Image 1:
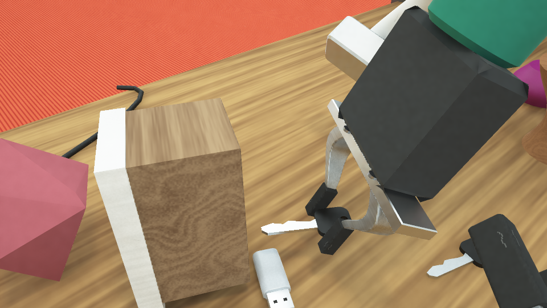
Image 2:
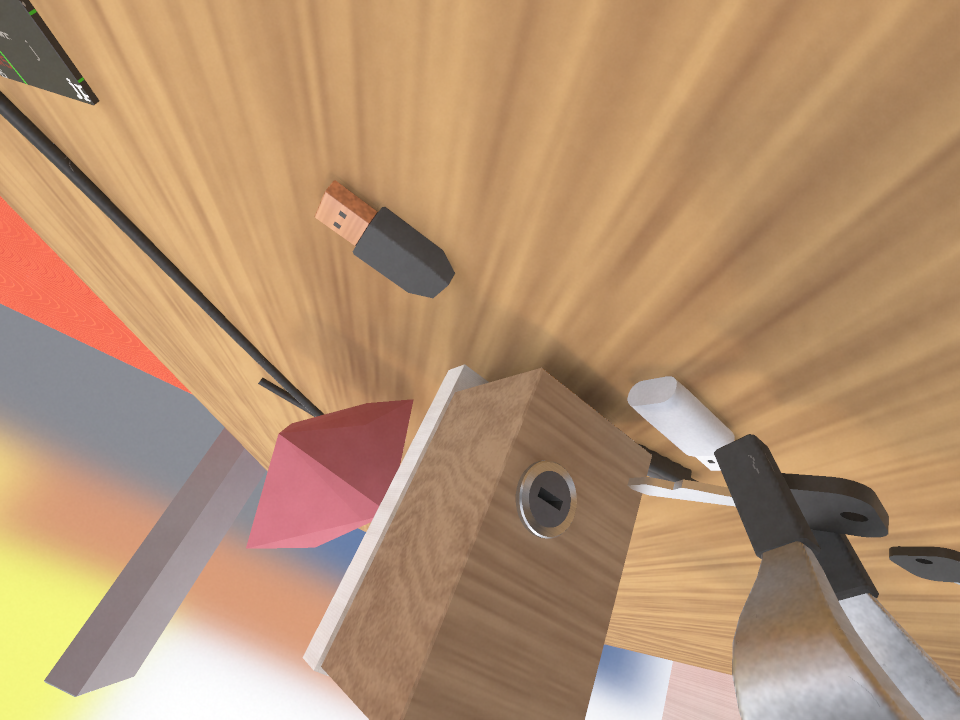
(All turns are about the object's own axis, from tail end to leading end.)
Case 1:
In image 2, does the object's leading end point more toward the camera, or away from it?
Away
